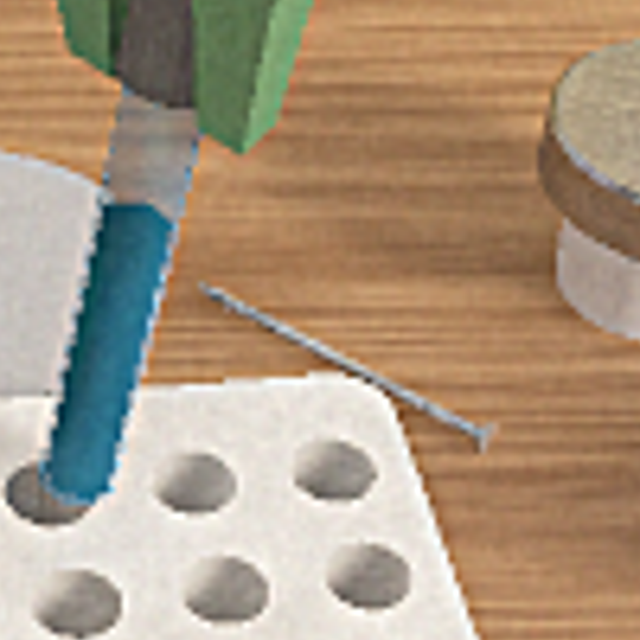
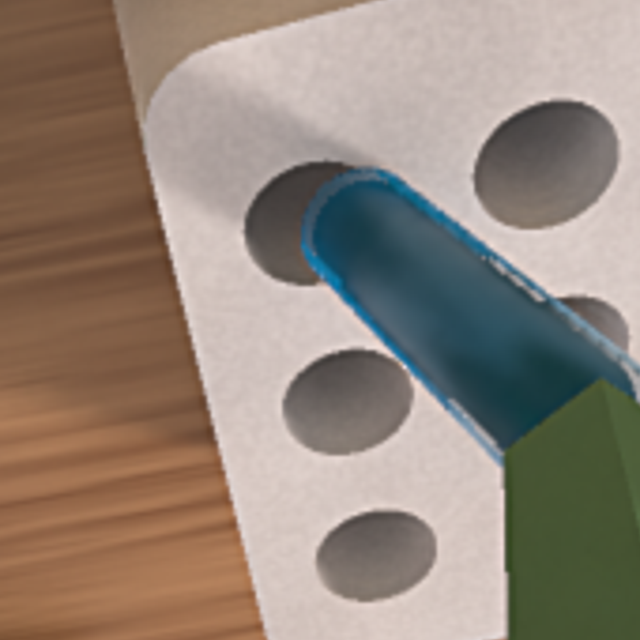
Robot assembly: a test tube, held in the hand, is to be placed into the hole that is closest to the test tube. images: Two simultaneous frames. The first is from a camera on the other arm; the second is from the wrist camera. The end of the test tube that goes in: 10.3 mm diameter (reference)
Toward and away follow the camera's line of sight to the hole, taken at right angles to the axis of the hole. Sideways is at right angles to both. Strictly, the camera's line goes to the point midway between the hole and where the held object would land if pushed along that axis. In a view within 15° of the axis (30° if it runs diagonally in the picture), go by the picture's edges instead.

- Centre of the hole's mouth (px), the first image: [49, 493]
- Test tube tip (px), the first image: [75, 486]
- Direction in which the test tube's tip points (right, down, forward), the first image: [-0.22, 0.75, 0.62]
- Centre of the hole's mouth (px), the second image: [314, 224]
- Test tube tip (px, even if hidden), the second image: [356, 224]
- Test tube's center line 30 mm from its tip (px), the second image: [505, 359]
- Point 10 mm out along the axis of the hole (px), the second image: [337, 288]
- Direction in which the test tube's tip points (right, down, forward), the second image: [-0.15, -0.43, 0.89]
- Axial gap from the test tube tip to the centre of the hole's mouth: 1.3 mm
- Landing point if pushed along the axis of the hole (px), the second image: [353, 217]
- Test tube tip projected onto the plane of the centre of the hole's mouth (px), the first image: [74, 492]
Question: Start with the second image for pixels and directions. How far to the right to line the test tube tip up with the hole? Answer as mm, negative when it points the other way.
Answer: -3.2
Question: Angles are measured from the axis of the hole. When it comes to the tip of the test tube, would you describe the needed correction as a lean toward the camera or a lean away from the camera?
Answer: Toward
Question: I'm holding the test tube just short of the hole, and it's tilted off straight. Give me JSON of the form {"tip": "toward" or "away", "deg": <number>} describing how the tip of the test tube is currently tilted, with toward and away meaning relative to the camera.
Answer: {"tip": "away", "deg": 9}
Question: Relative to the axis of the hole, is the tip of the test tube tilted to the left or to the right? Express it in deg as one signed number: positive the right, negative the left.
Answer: -11
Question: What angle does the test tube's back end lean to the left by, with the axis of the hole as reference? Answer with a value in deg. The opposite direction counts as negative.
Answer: -11
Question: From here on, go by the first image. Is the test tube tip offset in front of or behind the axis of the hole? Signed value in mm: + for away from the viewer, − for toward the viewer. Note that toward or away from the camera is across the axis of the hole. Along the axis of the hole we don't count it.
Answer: 0.6
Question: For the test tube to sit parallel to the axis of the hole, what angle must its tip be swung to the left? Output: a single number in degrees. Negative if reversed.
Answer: -7
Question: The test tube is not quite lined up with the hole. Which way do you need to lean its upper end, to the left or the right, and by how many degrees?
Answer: To the left, 7°
